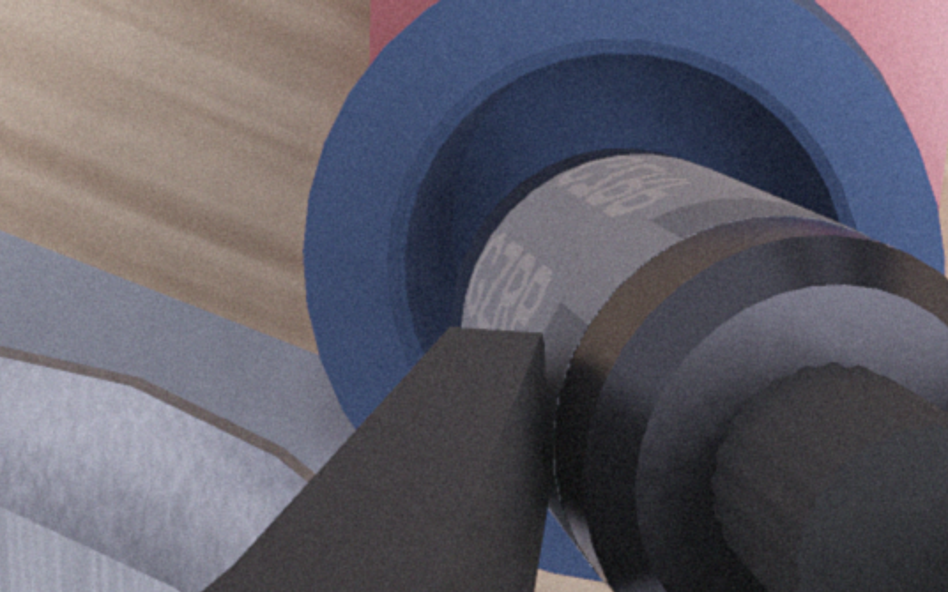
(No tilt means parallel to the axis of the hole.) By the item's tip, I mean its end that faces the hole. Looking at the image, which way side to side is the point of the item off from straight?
Left
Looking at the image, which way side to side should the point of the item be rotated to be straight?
Right
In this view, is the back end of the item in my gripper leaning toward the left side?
No
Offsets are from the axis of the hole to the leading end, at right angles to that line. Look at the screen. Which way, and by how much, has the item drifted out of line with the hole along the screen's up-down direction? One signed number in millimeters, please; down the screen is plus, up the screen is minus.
+0.8 mm
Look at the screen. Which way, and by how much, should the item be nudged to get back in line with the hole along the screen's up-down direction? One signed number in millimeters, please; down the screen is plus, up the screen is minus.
-0.8 mm
